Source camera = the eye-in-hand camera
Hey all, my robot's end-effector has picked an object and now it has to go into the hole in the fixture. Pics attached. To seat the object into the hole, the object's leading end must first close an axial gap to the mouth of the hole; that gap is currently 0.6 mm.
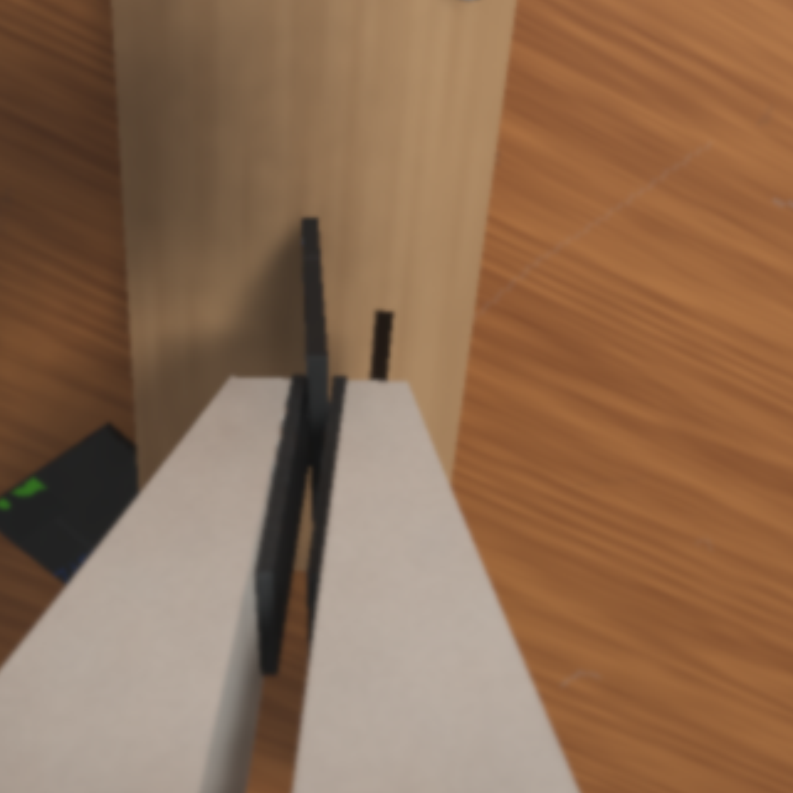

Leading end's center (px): (312, 301)
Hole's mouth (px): (377, 386)
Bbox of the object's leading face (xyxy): [301, 216, 321, 379]
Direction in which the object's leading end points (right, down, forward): [-0.10, -0.50, 0.86]
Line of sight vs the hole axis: 36.0°
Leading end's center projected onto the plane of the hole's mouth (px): (312, 298)
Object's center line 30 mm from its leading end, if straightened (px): (280, 449)
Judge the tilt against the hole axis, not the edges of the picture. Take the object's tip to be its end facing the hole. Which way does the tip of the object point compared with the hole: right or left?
Left
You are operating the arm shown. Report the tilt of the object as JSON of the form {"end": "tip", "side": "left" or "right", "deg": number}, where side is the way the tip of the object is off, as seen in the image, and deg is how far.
{"end": "tip", "side": "left", "deg": 7.7}
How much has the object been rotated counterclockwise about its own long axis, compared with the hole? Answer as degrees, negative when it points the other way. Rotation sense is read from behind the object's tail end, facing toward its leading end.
3.6
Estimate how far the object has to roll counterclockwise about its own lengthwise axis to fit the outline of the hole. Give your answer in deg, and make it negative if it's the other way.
-3.6
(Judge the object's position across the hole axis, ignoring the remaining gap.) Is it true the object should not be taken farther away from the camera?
No
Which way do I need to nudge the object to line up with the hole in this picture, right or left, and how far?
Right, 10 mm
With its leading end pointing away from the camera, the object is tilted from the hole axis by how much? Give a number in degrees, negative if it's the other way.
2.8
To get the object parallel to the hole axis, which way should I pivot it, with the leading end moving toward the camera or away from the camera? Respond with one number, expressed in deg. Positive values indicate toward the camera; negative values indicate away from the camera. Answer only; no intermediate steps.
2.8
